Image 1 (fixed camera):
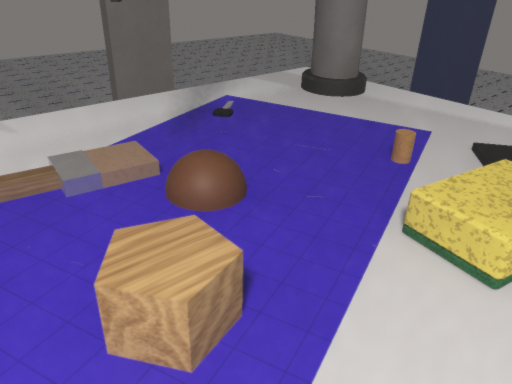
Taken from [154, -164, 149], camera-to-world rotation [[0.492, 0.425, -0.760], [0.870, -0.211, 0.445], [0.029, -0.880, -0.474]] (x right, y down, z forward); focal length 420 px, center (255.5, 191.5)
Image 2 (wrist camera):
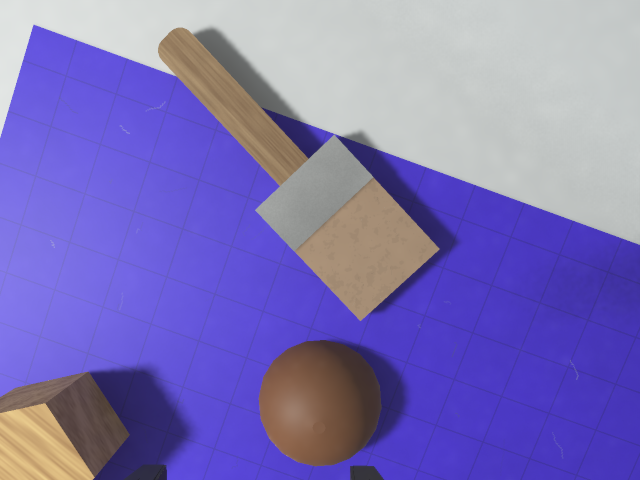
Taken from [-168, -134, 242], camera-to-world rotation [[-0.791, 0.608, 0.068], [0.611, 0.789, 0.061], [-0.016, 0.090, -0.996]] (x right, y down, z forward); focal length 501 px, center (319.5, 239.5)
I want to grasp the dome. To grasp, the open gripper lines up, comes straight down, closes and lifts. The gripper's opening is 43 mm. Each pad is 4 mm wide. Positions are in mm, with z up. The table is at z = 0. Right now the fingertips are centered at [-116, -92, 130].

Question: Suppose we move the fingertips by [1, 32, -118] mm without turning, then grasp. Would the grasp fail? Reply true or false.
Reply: true

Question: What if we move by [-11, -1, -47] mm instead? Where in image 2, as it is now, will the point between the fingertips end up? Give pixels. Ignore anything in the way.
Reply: [301, 371]
